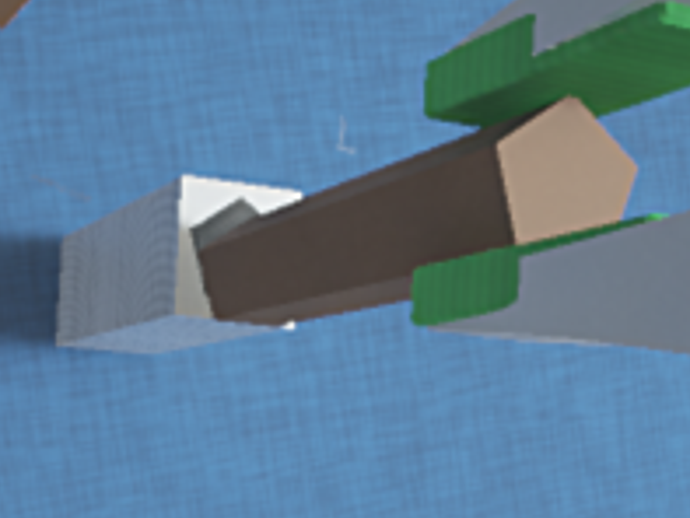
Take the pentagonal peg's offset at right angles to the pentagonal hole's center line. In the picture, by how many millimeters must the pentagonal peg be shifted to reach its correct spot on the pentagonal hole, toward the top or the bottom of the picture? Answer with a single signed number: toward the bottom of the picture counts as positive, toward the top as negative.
-4 mm

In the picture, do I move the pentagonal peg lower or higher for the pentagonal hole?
Move it higher in the picture.

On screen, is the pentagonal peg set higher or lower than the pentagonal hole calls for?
lower

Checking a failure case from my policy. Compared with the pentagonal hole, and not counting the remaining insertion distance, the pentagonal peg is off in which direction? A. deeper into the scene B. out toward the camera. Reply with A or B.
B

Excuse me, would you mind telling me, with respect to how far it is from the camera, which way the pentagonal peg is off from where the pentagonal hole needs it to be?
Too near the camera
